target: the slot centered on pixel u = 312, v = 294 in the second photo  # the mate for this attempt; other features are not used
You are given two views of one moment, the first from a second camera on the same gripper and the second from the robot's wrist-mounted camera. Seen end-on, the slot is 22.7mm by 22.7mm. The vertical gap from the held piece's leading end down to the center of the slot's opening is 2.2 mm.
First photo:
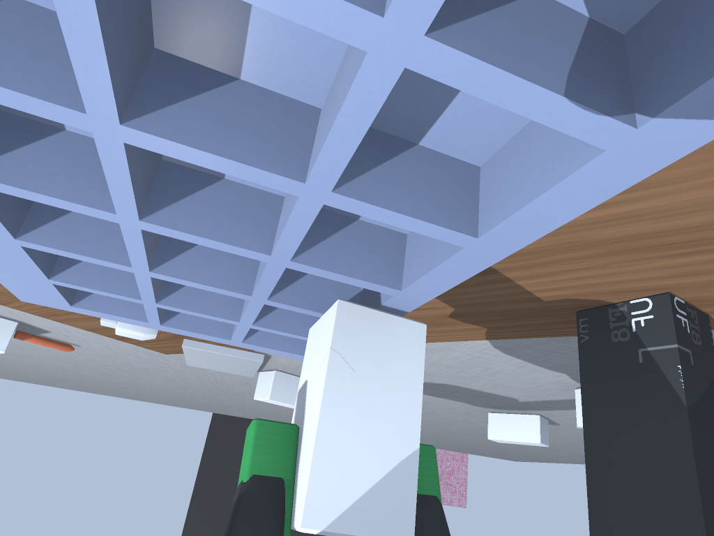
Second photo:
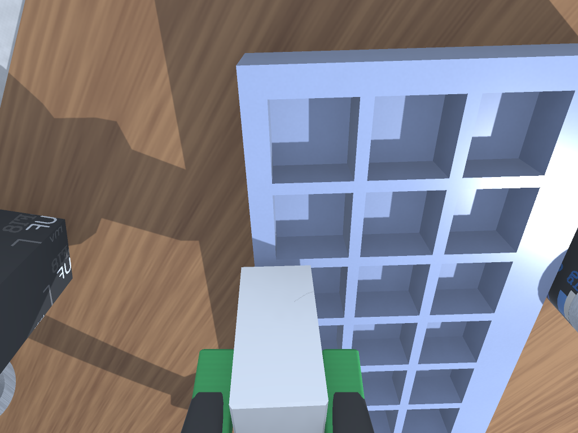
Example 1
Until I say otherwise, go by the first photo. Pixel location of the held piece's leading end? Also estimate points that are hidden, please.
[365, 324]
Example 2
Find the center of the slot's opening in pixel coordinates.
[325, 298]
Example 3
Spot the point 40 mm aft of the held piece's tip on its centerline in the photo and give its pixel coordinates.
[340, 517]
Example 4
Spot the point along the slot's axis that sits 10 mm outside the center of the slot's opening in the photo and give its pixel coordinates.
[318, 342]
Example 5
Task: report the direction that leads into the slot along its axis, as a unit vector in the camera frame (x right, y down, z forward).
[0.14, -0.91, 0.40]
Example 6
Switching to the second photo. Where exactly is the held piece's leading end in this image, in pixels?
[276, 288]
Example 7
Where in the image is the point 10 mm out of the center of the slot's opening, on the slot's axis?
[314, 316]
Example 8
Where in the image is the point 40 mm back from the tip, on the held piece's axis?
[279, 416]
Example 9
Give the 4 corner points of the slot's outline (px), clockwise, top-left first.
[276, 268], [347, 266], [344, 317], [279, 319]
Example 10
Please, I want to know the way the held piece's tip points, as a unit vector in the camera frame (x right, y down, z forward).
[-0.04, -0.58, 0.81]
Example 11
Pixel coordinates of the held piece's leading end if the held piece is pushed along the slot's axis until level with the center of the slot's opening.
[276, 284]
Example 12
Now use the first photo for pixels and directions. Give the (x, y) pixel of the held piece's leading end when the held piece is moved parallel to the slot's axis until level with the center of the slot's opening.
[366, 315]
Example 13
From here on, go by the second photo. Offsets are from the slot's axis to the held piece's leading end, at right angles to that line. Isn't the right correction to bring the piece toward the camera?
No
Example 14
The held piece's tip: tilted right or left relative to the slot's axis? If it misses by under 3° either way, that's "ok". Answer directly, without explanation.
ok
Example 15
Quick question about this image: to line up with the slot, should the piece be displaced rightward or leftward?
It should be displaced rightward.
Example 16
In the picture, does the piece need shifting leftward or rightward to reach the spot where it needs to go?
It needs shifting rightward.
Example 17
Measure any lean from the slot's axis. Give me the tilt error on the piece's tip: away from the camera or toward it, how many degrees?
Toward the camera, 5°
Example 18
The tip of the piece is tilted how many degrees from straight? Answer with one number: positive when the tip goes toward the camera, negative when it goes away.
+5°
